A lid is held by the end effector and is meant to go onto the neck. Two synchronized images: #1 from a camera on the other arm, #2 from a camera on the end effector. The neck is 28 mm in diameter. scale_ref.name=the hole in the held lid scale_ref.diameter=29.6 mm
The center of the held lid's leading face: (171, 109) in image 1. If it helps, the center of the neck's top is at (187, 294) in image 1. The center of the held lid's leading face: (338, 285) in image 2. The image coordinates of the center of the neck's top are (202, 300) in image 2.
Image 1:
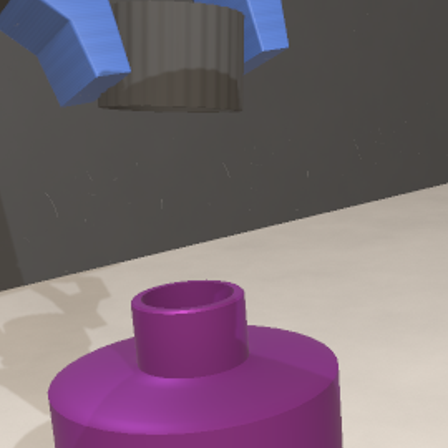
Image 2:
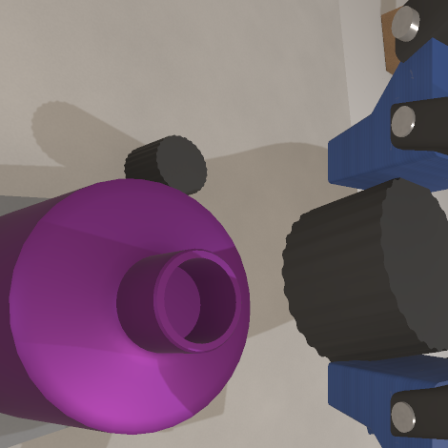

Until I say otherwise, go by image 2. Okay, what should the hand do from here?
Swing the lid's rear end 8° down in the image, pivoting on its leading end. Move the lid 1 mm down in the image and 1 mm away from the camera. Then slide it straight on.
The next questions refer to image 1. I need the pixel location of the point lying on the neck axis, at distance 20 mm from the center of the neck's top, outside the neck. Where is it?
(180, 214)
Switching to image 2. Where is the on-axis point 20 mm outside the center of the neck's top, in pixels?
(257, 296)
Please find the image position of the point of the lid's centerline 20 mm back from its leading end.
(420, 264)
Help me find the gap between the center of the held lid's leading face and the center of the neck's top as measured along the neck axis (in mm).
45 mm
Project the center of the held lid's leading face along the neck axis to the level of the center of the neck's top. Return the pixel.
(199, 297)
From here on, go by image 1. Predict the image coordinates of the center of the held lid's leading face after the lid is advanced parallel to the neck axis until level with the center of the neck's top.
(188, 293)
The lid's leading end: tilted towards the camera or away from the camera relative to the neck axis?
towards
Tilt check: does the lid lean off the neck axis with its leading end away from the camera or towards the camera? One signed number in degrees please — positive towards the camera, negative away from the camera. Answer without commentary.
5
